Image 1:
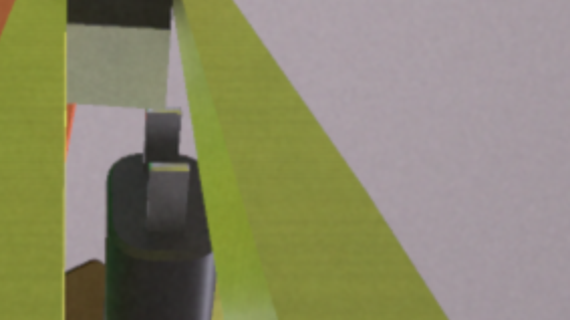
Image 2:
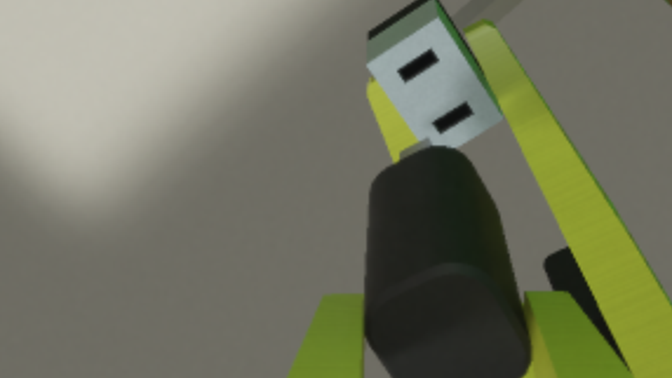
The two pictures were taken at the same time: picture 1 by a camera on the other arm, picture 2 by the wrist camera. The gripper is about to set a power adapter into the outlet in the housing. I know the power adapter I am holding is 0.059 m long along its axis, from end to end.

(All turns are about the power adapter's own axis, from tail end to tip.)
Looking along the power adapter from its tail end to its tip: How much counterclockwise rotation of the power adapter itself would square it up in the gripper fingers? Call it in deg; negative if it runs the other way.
-29

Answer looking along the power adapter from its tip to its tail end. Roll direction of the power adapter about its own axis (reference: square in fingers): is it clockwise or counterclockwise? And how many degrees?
clockwise, 29 deg

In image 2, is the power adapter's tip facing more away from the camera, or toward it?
away

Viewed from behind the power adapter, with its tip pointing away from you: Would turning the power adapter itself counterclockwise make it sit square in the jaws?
no

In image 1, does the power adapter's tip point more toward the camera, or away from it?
toward

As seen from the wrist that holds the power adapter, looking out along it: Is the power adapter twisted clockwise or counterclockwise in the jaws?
counterclockwise
